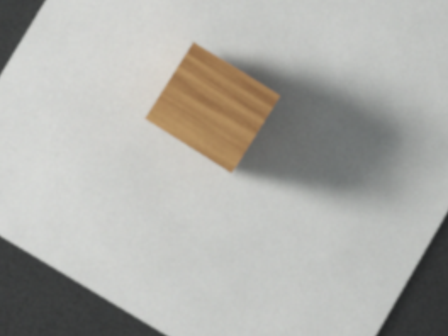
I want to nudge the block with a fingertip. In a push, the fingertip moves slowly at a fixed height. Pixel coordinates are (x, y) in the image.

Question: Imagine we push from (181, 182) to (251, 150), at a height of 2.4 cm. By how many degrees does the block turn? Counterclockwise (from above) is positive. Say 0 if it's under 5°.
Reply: 30
